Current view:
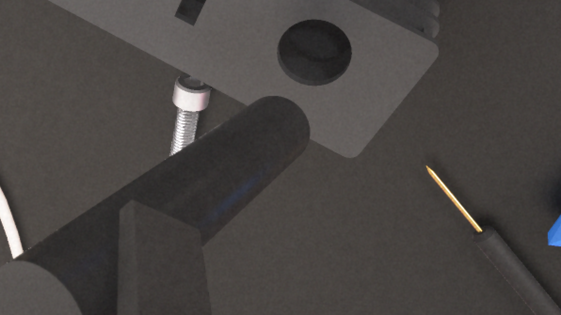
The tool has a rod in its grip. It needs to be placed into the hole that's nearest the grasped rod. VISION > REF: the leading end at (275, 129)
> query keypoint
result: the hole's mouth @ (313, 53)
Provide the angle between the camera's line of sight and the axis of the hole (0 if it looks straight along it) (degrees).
25°

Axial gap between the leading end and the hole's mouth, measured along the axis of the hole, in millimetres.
43.1 mm

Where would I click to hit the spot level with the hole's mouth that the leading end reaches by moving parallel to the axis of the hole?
(299, 66)

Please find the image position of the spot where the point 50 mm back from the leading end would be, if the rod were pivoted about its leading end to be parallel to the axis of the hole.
(234, 235)

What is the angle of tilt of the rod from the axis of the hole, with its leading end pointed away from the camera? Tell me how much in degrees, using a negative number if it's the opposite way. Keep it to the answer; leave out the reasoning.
9

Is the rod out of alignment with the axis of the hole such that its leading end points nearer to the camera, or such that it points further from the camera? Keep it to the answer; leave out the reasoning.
Further

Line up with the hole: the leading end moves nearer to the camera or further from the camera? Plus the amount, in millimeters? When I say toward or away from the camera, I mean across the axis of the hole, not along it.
Nearer, 6.0 mm
